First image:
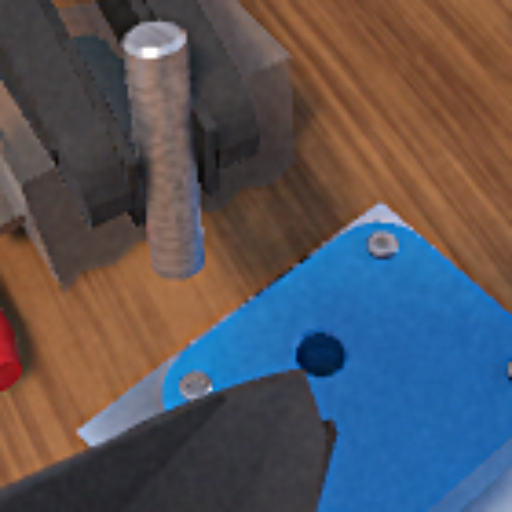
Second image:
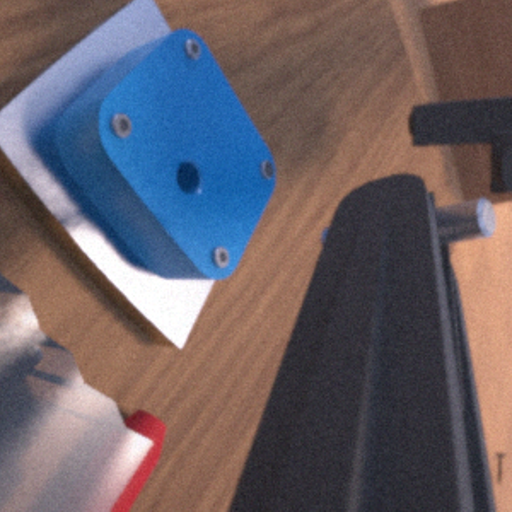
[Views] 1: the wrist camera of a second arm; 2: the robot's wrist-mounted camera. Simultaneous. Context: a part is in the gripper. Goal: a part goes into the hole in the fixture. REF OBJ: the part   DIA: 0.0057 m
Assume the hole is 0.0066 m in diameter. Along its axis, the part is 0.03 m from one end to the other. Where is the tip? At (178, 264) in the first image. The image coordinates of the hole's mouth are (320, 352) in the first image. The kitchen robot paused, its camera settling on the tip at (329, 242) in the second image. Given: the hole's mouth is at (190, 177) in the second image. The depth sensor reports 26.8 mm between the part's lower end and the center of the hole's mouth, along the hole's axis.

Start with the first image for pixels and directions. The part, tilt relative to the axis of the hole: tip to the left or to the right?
Left
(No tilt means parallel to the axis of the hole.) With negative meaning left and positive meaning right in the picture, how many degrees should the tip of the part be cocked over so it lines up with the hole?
3°
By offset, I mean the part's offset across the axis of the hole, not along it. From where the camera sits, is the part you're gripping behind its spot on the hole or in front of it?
In front
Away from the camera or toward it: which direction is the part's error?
Toward the camera.
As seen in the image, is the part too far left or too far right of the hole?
Too far left
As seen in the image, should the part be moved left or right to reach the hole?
Right
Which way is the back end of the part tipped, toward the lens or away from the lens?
Away from the lens
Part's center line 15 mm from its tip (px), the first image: (166, 158)
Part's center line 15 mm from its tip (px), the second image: (403, 231)
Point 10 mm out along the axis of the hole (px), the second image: (228, 170)
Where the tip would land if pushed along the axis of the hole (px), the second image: (213, 253)
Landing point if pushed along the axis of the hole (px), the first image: (204, 380)
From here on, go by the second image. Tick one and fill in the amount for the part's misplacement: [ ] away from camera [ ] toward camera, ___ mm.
Away from camera, 3.5 mm
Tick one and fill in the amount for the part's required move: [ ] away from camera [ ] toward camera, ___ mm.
Toward camera, 3.5 mm
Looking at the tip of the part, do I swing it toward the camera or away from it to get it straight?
Toward
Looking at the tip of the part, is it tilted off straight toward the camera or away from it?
Away
